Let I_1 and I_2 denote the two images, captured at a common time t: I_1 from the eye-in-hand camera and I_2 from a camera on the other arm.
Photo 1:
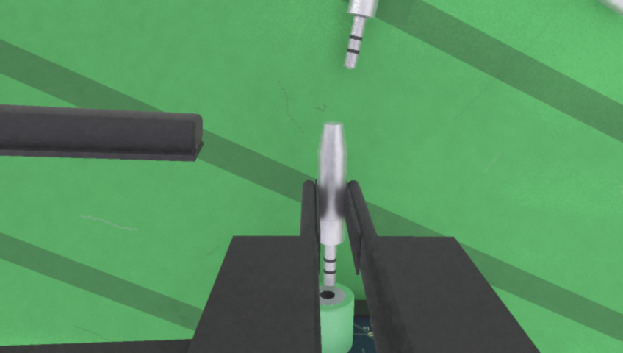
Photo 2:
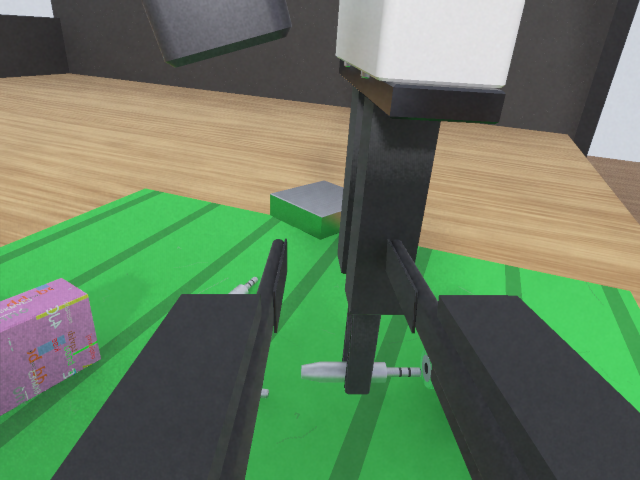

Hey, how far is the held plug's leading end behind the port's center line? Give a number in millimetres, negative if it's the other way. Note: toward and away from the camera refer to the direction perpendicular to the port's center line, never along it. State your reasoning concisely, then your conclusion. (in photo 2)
Photo 2: tip at [420, 372], port at [426, 368]
Photo 1: tip at [329, 284], port at [327, 294]
Let g be the gap along the axis, d the offset away from photo 2's camera, and s the offset downward in photo 2
s ≈ 1.5 mm
In photo 2 it looks 2.3 mm out along the axis: 0.95 g + 0.32 d = 2.3
In photo 1 it looks 0.5 mm across the axis (right is positive): 0.7 d - 0.71 s = 0.5
Solving: g = 1.7 mm, d = 2.2 mm
Answer: 2.2
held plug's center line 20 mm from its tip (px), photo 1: [331, 218]
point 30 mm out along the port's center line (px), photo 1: [329, 192]
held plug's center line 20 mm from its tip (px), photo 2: [368, 372]
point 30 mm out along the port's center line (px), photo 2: [348, 367]
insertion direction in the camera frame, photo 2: [1.00, 0.03, 0.09]
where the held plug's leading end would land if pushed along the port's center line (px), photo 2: [424, 372]
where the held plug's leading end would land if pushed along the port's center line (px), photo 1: [329, 289]
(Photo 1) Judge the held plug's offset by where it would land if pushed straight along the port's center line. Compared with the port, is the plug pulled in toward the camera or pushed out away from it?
Pushed out
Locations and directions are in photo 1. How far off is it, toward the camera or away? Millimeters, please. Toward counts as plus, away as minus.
-2.7 mm
